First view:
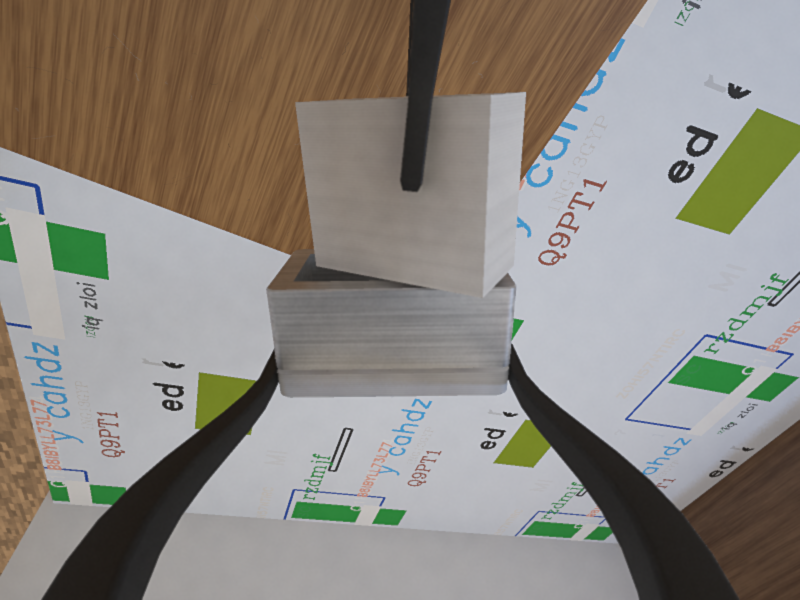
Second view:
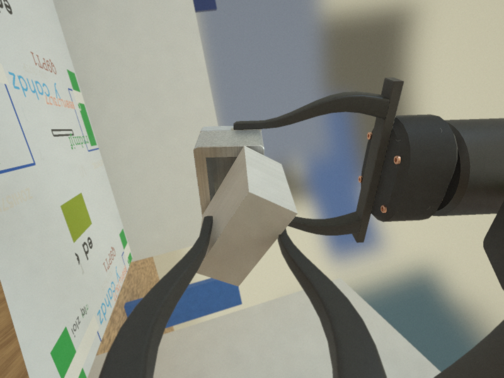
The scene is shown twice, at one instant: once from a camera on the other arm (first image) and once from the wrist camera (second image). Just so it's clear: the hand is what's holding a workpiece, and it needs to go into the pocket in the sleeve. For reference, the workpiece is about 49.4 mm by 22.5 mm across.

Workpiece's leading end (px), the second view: (240, 190)
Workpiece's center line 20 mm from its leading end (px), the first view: (410, 192)
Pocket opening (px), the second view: (231, 198)
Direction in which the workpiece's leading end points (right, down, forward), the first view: [0.04, 0.90, 0.42]

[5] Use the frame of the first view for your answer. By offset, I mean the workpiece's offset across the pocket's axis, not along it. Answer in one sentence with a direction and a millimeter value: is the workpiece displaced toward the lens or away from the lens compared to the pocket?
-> It is displaced 5 mm toward the lens.

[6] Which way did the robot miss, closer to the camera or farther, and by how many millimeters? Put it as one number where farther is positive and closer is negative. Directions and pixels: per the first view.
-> -5 mm
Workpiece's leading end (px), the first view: (412, 266)
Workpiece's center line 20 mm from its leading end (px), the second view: (241, 213)
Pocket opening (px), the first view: (392, 265)
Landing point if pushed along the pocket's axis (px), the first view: (412, 270)

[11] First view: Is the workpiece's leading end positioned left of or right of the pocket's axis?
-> Right
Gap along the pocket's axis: 1 mm
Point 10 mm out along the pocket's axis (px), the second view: (231, 208)

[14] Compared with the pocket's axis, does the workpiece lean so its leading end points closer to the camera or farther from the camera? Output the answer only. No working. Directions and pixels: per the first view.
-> Farther
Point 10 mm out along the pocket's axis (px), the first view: (391, 231)

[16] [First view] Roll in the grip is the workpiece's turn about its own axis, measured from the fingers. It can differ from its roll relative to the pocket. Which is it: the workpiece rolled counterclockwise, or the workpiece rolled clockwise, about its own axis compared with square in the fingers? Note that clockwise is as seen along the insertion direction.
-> Clockwise
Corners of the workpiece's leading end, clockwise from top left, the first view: (316, 266), (362, 243), (513, 266), (482, 298)
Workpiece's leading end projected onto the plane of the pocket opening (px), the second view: (240, 189)

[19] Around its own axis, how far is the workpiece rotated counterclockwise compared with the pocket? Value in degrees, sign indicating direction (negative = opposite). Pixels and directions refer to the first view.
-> -30.9

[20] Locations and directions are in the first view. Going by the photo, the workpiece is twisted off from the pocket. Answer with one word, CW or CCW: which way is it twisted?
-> CW
